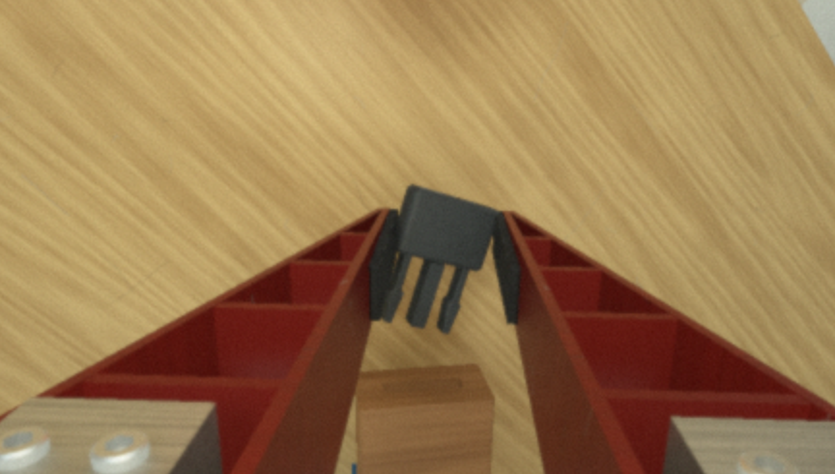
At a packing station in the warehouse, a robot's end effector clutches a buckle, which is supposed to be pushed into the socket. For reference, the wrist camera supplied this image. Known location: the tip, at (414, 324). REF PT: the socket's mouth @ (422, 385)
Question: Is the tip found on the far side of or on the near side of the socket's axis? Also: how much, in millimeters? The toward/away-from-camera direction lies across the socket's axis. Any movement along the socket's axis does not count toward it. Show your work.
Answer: Tip at (414, 324), socket at (422, 385)
Gap along the axis ≈ 15.5 mm
Pushed straight in, it lands at (413, 379)
Its miss has a component of 6.1 px to the far side
Scale that way ≈ 1.96 px/mm
Offset = 6.1 / 1.96 = 3.1 mm
=> far side, 3.1 mm

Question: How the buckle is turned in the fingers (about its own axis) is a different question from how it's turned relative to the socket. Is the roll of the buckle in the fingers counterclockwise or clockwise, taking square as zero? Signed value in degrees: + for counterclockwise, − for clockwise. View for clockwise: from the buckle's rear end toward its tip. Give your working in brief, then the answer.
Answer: Across its tip, its midline runs from (381, 318) to (445, 331)
Square in the fingers, that would run from (380, 314) to (448, 335)
So it's rolled about 22° counterclockwise
=> 22

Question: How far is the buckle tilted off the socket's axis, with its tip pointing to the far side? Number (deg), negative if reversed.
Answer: -9

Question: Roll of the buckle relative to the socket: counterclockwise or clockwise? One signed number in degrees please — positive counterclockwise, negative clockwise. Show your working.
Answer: Across its tip, its midline runs from (381, 318) to (445, 331)
Matched to the socket, that would run from (380, 316) to (447, 333)
So it's rolled about 9° counterclockwise
=> 9

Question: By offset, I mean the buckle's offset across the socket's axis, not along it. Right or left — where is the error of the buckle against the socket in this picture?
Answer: Left

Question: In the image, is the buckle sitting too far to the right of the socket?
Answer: No

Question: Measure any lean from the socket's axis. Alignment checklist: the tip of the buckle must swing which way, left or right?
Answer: right

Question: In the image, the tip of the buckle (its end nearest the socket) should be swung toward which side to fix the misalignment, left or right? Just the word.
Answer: right

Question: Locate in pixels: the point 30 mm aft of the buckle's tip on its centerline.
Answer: (450, 213)

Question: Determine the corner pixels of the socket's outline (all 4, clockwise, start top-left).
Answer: (381, 382), (459, 377), (463, 387), (383, 393)

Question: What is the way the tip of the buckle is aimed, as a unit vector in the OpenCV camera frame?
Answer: [-0.30, 0.94, 0.13]

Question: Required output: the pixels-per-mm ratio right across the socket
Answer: 3.9

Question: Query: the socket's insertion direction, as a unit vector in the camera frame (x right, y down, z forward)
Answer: [-0.02, 0.96, 0.29]

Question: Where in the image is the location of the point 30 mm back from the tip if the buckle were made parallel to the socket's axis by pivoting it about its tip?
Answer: (415, 211)
